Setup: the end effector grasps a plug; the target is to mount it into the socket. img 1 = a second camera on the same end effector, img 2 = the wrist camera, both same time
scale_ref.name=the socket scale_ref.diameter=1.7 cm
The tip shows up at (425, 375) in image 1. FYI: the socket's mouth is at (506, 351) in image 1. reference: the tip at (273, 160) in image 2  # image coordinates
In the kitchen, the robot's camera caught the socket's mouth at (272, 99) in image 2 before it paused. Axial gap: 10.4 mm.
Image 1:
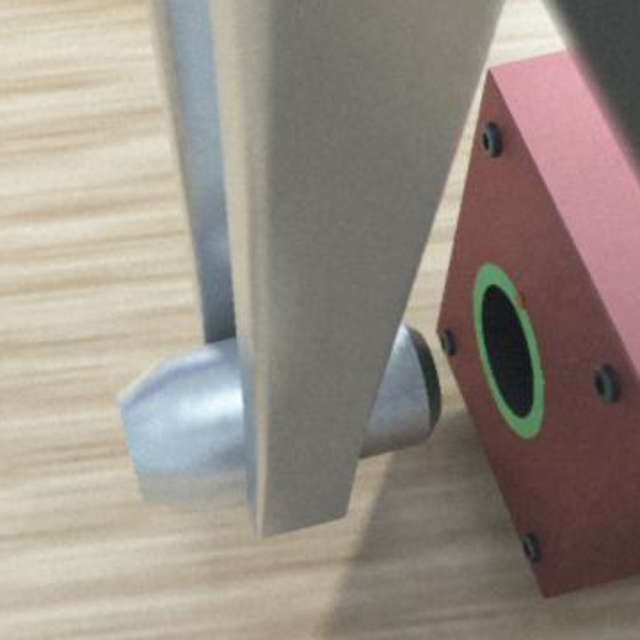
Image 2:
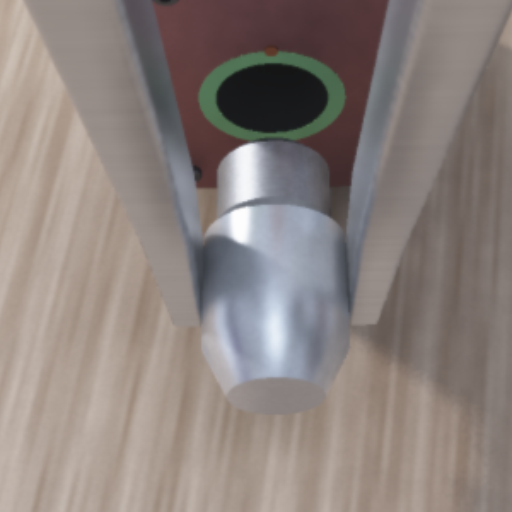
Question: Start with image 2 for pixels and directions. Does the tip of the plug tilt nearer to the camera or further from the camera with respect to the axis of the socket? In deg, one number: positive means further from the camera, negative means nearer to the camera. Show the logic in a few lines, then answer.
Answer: If it were straight, the plug would be seen about 56° from end-on
It's seen about 55° from end-on
Its rear end leans 56 - 55 = 1° nearer to the camera, so its tip points further from the camera
So: 1
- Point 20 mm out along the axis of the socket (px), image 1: (350, 390)
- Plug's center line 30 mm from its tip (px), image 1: (188, 433)
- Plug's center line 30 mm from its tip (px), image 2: (275, 346)
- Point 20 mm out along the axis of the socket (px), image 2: (273, 213)
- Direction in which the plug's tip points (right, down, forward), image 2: [0.00, -0.88, 0.47]
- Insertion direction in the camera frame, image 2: [0.00, -0.89, 0.46]
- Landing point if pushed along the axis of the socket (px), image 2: (272, 102)
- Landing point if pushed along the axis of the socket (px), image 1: (505, 355)
